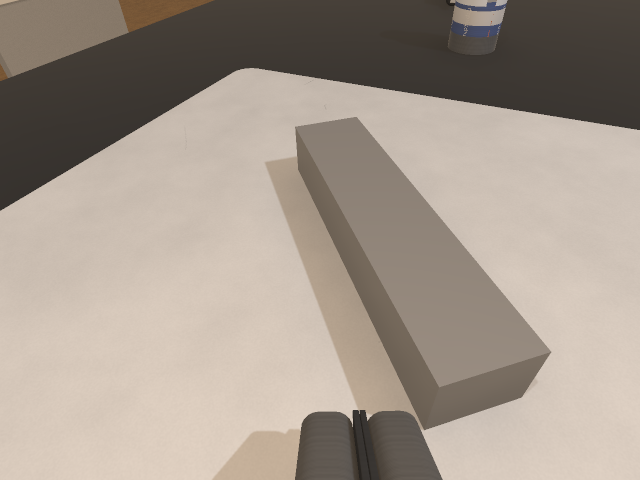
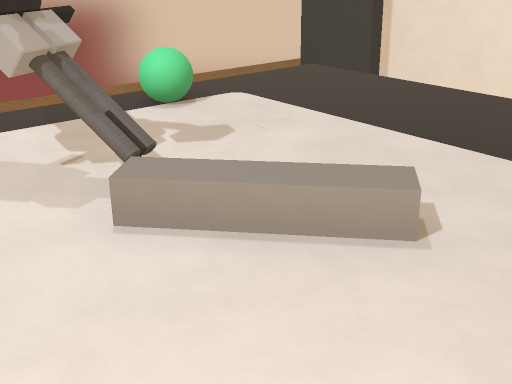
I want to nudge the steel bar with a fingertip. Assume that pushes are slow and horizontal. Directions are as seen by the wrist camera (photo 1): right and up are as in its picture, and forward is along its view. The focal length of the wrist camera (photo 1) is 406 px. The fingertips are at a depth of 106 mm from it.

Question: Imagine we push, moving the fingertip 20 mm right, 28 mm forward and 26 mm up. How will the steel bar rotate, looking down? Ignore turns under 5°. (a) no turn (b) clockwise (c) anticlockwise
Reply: c
